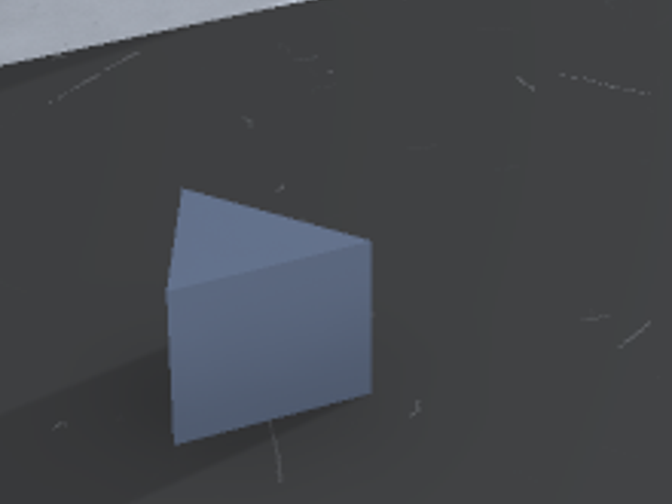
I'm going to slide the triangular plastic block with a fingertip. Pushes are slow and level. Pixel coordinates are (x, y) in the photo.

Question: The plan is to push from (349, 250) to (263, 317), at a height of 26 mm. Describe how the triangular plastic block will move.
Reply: It slides, and turns clockwise by about 55° (seen from above).
